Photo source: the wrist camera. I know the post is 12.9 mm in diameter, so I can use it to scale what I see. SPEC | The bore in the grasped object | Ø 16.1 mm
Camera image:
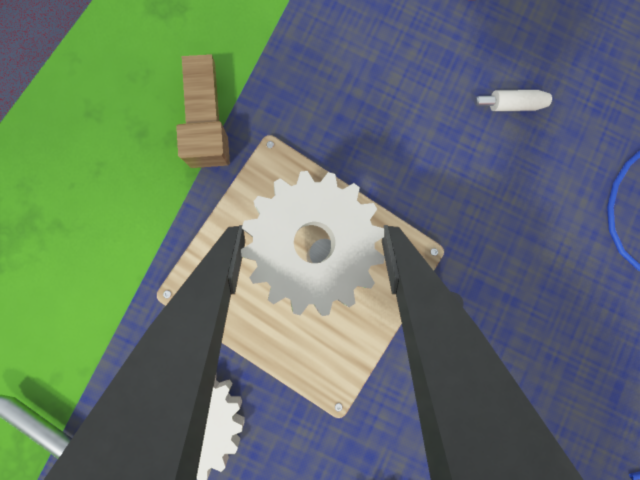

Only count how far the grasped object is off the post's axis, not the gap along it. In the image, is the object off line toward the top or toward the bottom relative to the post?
Toward the top
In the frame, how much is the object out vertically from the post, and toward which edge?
3.4 mm, toward the top edge
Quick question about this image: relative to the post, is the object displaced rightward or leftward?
It's displaced leftward.
